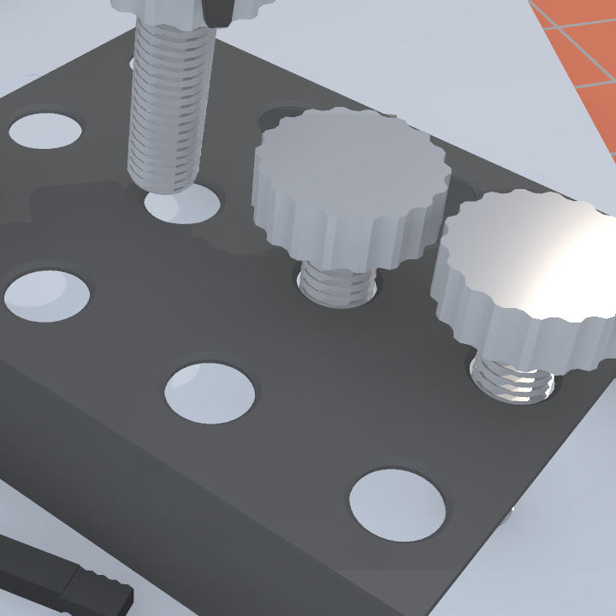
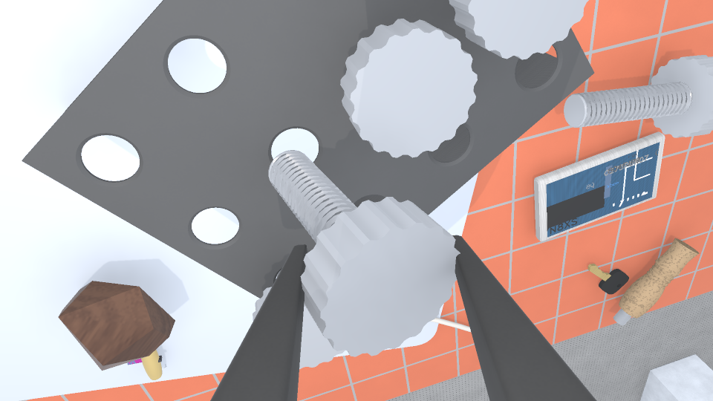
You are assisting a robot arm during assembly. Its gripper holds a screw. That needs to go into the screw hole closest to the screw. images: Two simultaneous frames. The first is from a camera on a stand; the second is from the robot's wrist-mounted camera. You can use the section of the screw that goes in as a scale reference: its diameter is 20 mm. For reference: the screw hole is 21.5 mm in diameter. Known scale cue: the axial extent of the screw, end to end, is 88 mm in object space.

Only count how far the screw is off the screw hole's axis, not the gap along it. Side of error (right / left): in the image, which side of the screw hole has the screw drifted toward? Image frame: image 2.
Left
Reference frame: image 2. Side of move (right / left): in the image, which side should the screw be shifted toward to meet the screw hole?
Right
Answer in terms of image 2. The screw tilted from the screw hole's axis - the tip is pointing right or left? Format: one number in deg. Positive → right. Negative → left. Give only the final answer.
-13
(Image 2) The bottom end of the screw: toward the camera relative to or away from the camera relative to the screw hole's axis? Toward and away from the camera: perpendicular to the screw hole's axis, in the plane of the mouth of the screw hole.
away
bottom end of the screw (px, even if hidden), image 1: [162, 169]
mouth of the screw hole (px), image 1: [182, 197]
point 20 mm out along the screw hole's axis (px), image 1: [184, 137]
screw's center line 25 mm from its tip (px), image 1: [168, 105]
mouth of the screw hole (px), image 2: [295, 151]
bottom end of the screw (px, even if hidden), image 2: [289, 170]
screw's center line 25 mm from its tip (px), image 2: [311, 196]
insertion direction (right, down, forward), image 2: [-0.25, -0.52, 0.82]
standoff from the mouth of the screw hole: 6.7 mm
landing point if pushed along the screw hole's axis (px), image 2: [287, 162]
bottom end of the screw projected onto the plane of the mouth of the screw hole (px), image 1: [162, 189]
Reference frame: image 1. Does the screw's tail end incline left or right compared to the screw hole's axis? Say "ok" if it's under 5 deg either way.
ok
